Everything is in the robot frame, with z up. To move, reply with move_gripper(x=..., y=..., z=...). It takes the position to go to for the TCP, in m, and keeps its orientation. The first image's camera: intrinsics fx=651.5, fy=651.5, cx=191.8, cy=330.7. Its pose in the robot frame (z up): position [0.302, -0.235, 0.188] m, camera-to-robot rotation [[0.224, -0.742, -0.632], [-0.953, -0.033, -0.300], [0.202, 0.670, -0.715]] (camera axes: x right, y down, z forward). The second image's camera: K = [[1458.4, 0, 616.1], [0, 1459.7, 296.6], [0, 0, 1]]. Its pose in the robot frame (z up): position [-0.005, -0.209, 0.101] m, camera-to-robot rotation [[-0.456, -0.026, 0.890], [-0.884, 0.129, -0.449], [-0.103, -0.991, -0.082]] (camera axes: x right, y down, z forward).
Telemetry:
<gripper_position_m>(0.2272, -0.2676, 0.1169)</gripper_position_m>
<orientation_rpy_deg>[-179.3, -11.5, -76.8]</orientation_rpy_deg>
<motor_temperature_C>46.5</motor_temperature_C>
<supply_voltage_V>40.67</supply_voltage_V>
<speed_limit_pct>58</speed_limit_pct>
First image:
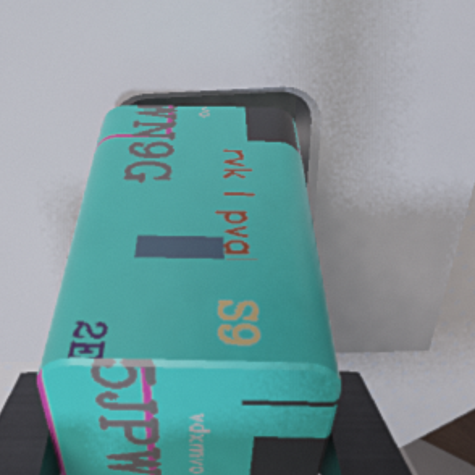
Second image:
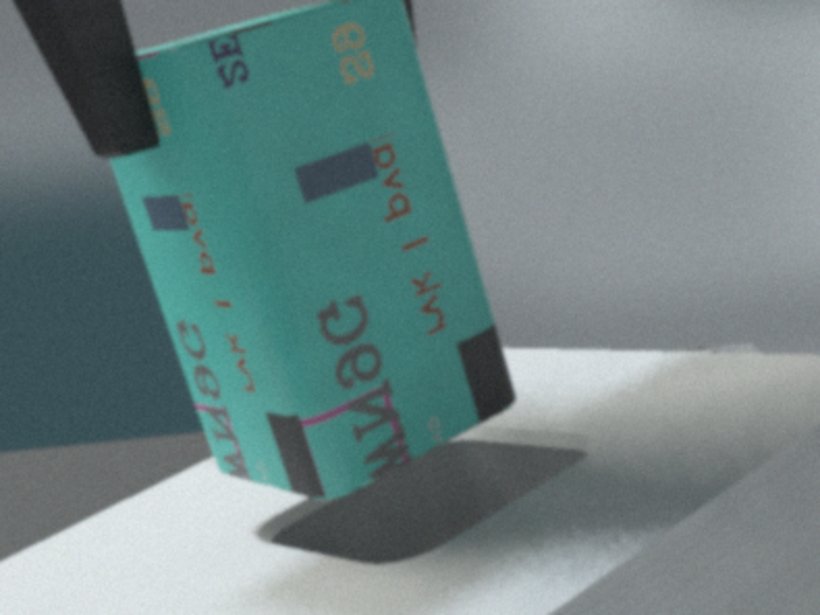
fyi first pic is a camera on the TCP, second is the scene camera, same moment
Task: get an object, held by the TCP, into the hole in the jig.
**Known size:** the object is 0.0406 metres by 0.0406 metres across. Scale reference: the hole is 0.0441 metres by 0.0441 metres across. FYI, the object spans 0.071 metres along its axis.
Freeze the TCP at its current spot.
move_gripper(x=0.2272, y=-0.2676, z=0.1169)
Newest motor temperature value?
46.5 C
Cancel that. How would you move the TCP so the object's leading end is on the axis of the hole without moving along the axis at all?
move_gripper(x=0.2228, y=-0.2732, z=0.1178)
